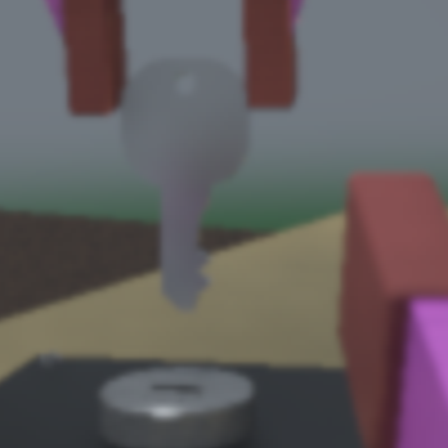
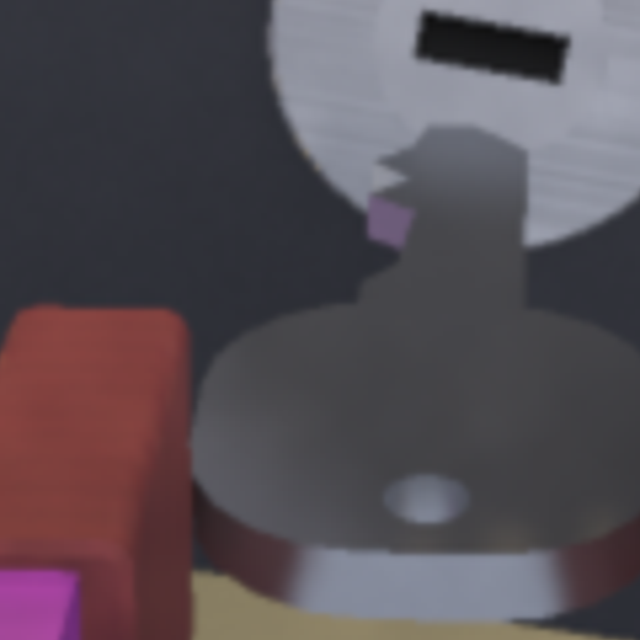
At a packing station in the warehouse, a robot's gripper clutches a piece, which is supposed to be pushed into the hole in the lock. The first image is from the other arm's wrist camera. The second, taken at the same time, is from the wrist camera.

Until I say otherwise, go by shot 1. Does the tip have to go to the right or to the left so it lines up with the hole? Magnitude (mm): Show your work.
Tip at (187, 309), hole at (176, 388)
Gap along the axis ≈ 14.4 mm
Pushed straight in, it lands at (190, 386)
Its miss has a component of 13.9 px to the right
Scale that way ≈ 5.5 px/mm
Offset = 13.9 / 5.5 = 2.5 mm
Final answer: Left, 2.5 mm
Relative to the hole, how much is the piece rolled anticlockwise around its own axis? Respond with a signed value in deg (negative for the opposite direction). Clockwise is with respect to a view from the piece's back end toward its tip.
9
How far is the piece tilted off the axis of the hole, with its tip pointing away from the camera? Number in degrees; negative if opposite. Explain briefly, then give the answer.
If it were straight, the piece would be seen about 77° from end-on
It's seen about 83° from end-on
Its back end leans 83 - 77 = 6° further from the camera, so its tip points nearer to the camera
Final answer: -6
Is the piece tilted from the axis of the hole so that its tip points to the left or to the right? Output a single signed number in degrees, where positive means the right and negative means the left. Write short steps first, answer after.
Tip at (187, 309)
30 mm back along its center line: (186, 142)
If it were straight, that would be at (181, 144)
The difference has a component of 5.3 px to the right
At about 5.62 px/mm, that's 5.3 / 5.62 = 0.9 mm
Its back end leans asin(0.9 / 30) = 2° that way, so its tip points to the left
Final answer: -2
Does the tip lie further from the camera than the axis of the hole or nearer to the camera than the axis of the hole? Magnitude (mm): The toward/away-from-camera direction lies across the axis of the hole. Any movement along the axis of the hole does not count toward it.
Further, 0.9 mm
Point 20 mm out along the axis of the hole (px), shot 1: (172, 280)
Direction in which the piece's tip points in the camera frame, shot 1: [0.01, 1.00, 0.07]
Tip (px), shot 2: (451, 145)
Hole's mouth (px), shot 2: (491, 47)
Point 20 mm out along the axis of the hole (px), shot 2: (492, 159)
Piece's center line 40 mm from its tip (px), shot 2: (427, 525)
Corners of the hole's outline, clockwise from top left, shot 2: (421, 8), (571, 36), (561, 85), (412, 58)
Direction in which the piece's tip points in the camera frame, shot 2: [0.02, -0.53, 0.85]
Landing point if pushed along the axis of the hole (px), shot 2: (453, 65)
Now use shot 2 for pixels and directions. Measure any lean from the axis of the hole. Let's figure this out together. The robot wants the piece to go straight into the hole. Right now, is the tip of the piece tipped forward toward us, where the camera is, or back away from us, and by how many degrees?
Forward toward us, 6 degrees.
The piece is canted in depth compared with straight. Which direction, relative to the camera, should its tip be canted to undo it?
Away from the camera
